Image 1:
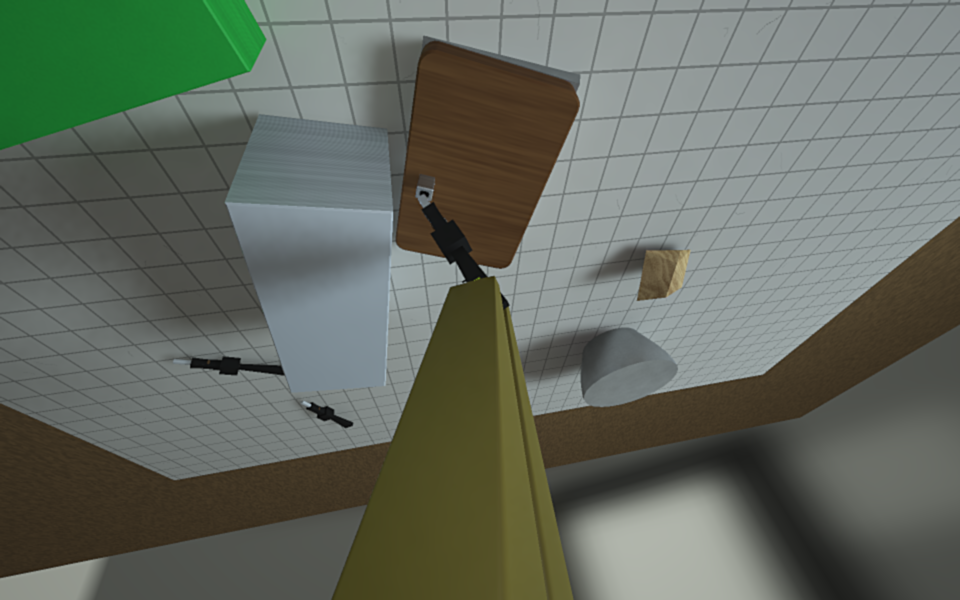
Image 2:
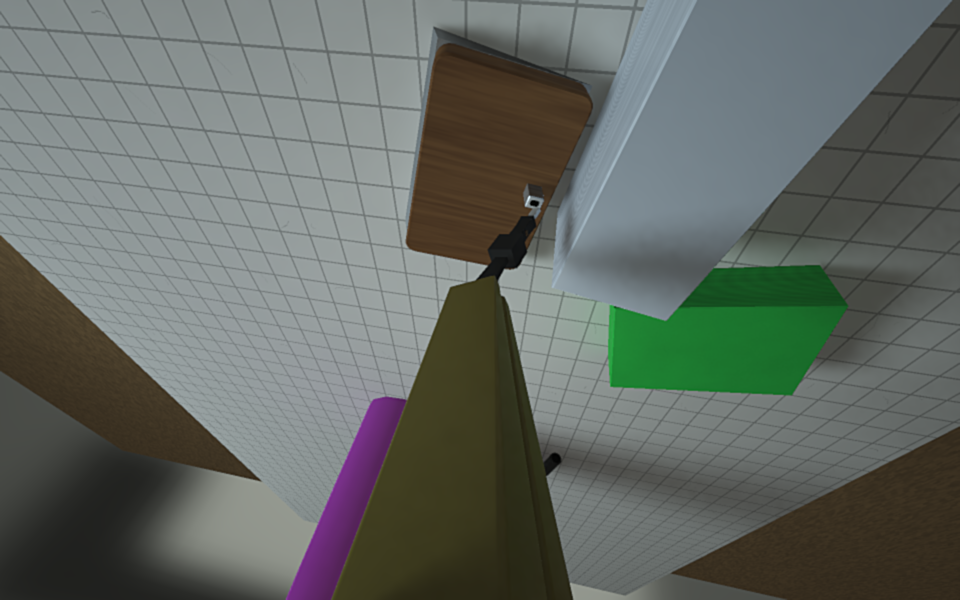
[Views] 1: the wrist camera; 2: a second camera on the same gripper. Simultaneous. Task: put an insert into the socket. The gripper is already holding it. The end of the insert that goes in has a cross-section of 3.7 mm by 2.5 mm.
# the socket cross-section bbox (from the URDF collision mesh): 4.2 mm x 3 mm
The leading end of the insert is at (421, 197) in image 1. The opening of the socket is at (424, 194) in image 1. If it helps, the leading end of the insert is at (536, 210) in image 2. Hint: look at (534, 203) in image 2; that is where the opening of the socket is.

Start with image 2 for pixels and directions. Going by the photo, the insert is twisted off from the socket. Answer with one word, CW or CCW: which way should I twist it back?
CW

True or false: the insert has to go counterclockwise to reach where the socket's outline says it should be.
False.
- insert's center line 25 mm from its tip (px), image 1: (443, 230)

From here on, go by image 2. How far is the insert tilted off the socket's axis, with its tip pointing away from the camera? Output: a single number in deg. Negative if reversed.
8.8

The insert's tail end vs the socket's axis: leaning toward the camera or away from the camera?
toward
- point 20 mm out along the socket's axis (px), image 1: (419, 220)
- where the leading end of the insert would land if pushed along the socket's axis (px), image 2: (535, 204)

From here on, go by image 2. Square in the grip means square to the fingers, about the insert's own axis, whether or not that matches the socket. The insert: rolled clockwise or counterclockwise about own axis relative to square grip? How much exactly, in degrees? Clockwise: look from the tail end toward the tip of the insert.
Unclear from this view: somewhere between 6.0° clockwise and 25.0° counterclockwise. I'd look again from closer, or from another side.
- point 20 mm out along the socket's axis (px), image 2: (539, 230)

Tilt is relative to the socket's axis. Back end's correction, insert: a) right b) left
a

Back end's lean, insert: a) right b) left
b
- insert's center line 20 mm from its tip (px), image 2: (520, 233)
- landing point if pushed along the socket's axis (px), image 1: (422, 192)
